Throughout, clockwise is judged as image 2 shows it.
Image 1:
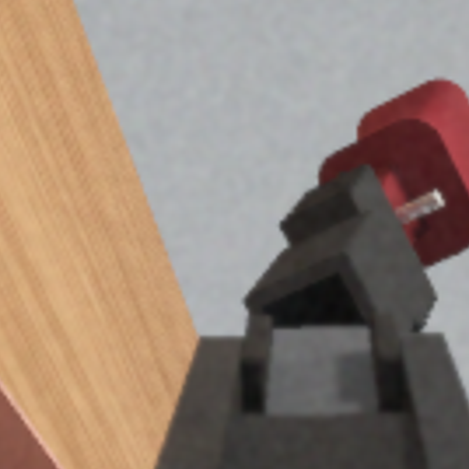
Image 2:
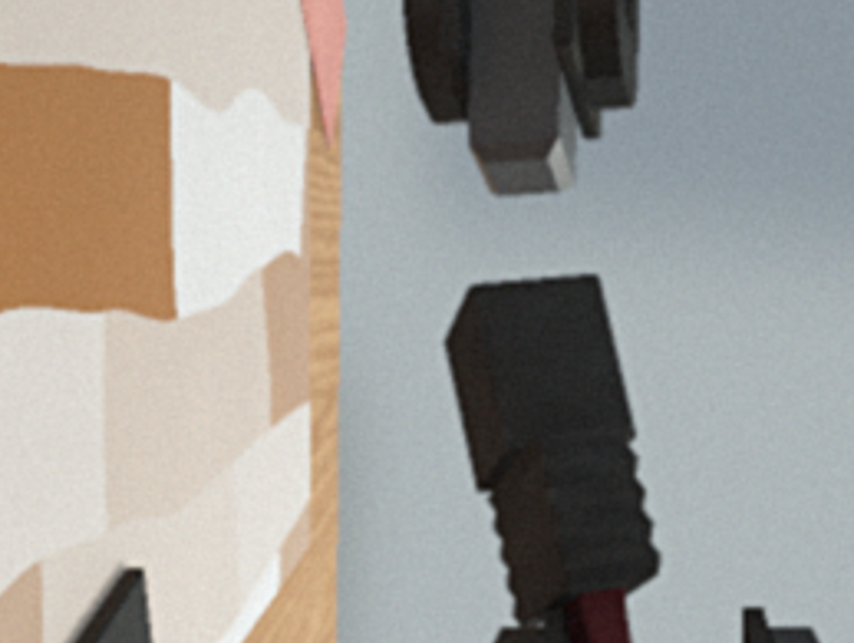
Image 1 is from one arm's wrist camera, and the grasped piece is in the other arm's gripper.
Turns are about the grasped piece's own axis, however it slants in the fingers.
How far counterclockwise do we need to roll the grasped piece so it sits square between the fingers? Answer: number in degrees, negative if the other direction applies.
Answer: 21

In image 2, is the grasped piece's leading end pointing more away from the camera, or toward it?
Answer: away

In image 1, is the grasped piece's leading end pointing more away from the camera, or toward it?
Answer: toward

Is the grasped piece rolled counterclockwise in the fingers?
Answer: no
